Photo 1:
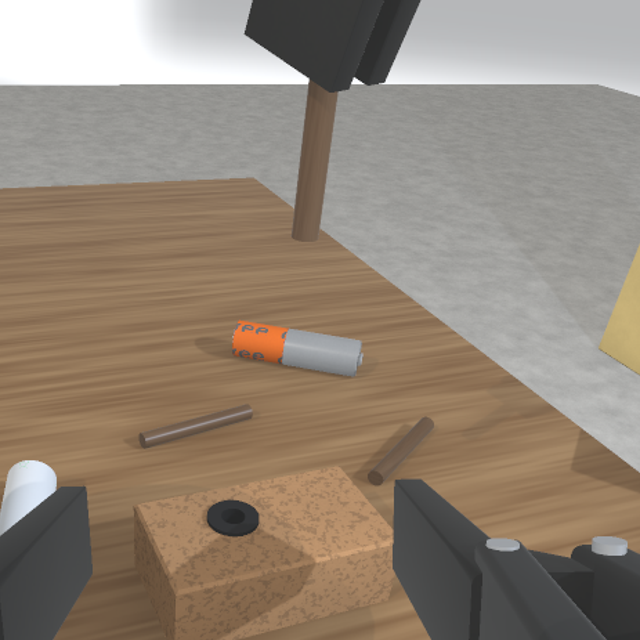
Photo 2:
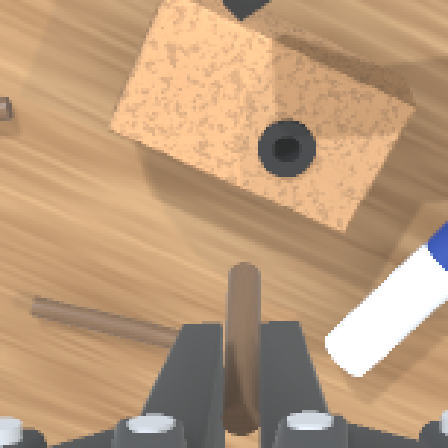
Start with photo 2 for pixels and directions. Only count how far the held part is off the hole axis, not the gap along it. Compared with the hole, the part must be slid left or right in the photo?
Right

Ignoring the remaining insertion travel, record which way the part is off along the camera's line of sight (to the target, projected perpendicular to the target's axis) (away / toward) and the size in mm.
Toward, 5 mm

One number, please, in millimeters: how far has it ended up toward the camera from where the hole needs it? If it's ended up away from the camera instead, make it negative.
+5 mm

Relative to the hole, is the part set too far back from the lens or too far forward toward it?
Too far forward toward the lens, 5 mm.
